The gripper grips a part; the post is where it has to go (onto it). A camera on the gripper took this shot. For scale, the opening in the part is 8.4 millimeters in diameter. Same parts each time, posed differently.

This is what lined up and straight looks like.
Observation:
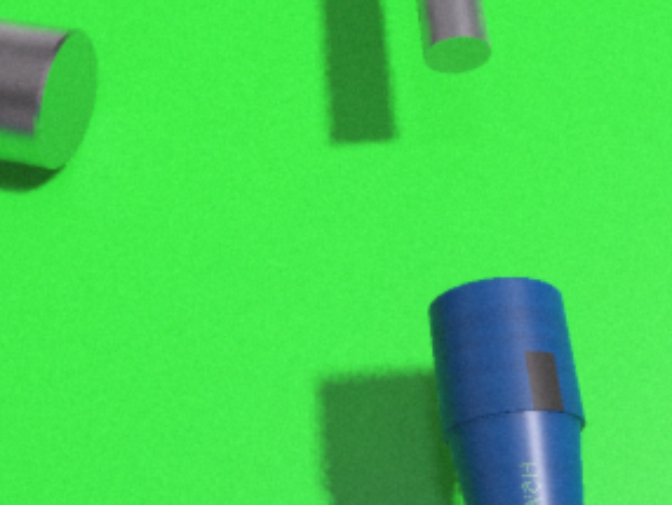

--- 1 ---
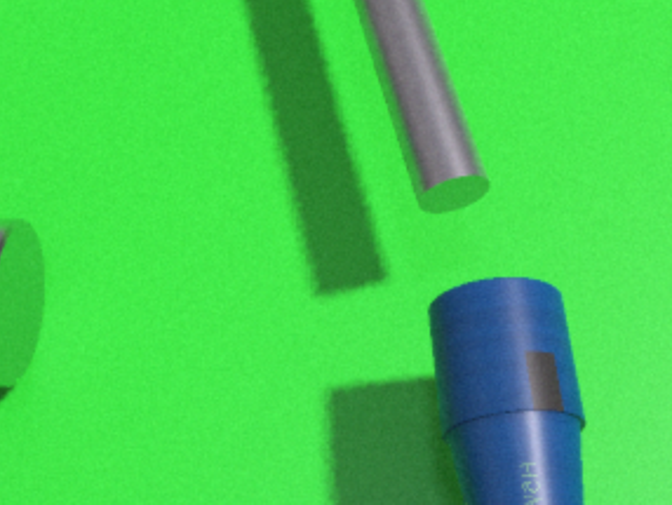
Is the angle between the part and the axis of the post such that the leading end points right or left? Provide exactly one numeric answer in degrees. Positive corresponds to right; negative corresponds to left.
10.3
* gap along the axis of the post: 11.6 mm

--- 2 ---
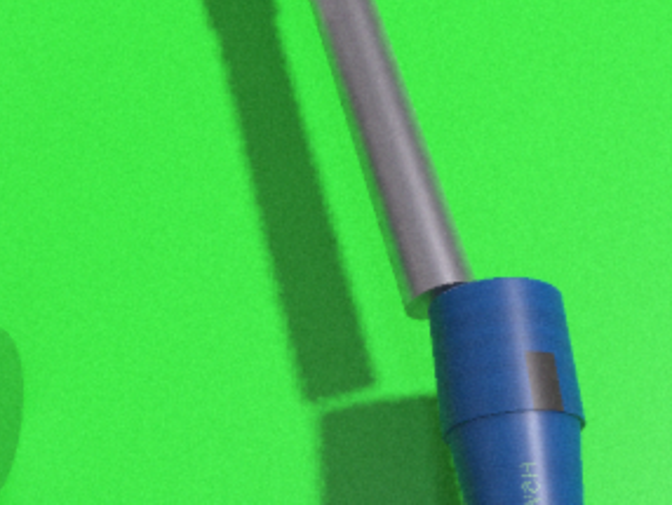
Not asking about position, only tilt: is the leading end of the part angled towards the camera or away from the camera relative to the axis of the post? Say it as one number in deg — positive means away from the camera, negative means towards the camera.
-0.9
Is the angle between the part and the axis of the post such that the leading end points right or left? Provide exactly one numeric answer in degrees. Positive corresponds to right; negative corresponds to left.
11.4
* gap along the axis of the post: 2.0 mm

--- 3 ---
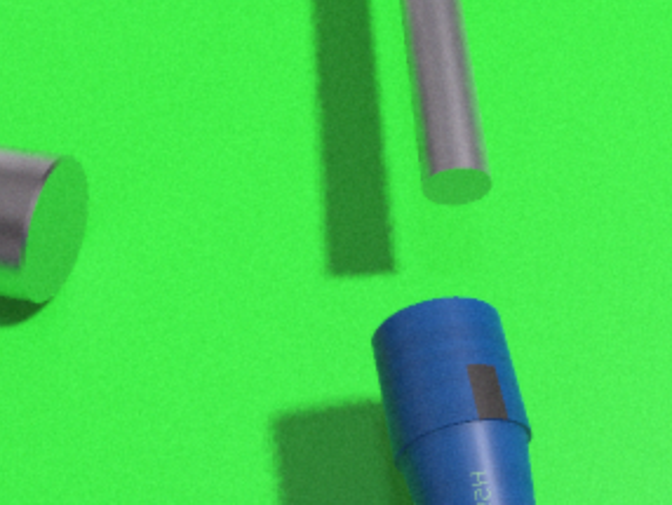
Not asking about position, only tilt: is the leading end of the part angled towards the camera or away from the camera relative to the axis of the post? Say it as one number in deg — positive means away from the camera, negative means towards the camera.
1.0
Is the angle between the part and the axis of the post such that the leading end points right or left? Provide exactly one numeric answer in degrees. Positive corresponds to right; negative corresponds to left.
-6.1
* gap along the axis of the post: 16.5 mm
